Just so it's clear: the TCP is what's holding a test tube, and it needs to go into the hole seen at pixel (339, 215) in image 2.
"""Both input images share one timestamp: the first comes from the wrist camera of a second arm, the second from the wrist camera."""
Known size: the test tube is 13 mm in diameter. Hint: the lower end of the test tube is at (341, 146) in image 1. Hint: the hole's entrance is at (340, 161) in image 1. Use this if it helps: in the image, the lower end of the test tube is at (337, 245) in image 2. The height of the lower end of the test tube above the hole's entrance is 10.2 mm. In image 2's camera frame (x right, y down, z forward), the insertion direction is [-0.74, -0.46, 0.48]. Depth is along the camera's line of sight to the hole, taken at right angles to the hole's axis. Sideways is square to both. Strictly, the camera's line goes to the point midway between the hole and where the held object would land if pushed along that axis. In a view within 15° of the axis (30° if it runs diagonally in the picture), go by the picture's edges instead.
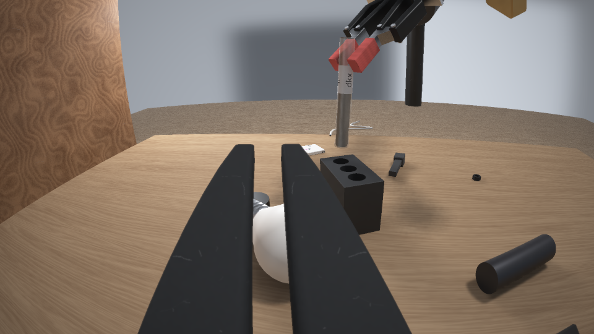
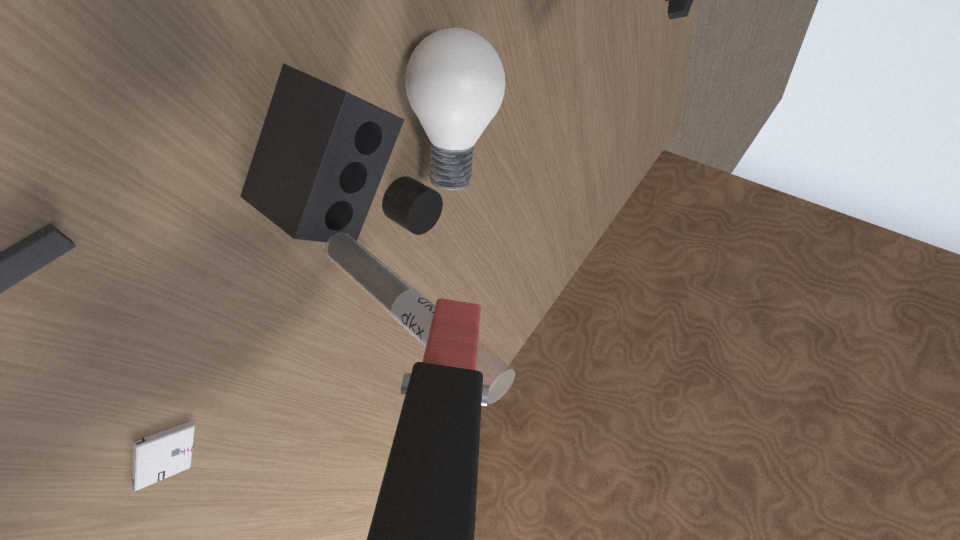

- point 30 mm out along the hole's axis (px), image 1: (340, 128)
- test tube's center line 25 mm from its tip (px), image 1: (343, 119)
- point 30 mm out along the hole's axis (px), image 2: (382, 245)
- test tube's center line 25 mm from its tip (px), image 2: (369, 273)
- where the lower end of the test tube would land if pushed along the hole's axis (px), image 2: (324, 235)
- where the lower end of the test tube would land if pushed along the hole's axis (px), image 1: (341, 156)
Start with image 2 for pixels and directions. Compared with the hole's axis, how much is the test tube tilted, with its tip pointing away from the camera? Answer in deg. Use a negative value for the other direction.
4
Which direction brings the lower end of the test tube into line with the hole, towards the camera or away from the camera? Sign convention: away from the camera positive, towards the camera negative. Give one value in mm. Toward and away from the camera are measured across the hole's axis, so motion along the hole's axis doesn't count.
0.2
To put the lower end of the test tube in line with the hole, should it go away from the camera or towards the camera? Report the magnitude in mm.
0.2 mm away
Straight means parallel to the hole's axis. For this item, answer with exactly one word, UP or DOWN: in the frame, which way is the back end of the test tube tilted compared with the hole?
DOWN
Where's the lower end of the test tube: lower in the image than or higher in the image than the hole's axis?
lower
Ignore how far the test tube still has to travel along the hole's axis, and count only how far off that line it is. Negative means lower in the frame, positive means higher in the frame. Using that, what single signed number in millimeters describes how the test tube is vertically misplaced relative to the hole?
-10.8 mm
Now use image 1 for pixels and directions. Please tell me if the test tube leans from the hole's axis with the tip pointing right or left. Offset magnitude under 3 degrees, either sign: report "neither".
left
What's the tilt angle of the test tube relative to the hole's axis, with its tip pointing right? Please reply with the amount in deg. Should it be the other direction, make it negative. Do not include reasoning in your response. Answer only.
-4
